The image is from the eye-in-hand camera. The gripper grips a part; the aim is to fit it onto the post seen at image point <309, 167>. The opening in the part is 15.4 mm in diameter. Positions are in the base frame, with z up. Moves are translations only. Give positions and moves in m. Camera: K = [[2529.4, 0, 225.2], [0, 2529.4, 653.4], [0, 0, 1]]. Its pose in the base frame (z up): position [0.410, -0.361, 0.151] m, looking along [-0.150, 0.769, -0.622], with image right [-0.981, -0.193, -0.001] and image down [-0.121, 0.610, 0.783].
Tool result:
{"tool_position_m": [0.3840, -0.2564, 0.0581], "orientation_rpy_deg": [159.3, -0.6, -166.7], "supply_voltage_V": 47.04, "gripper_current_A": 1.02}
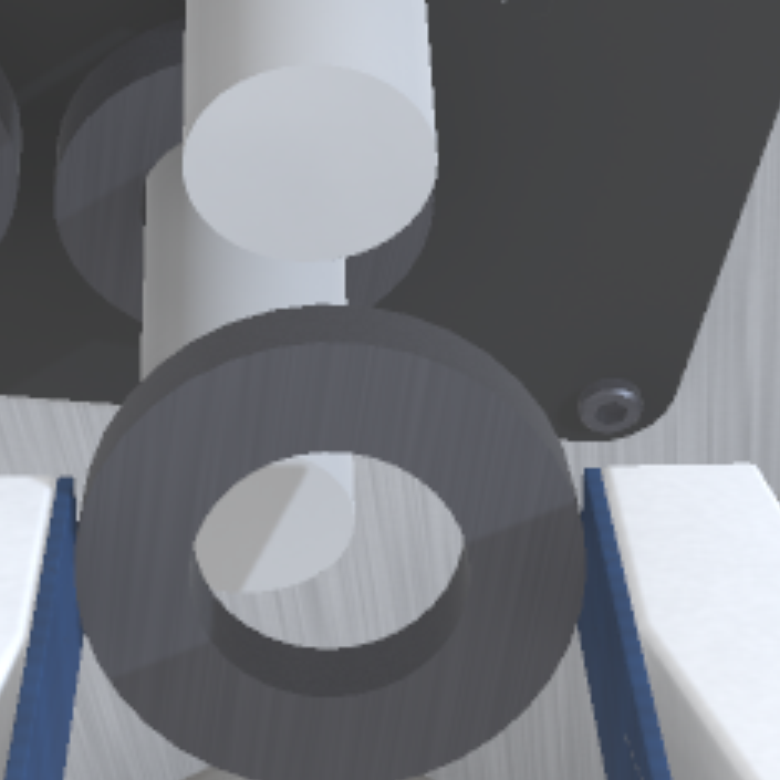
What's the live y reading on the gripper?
-0.2564 m

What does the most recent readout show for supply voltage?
47.04 V

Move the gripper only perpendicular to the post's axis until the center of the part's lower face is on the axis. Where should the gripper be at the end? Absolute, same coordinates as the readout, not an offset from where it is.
[0.3874, -0.2685, 0.0581]
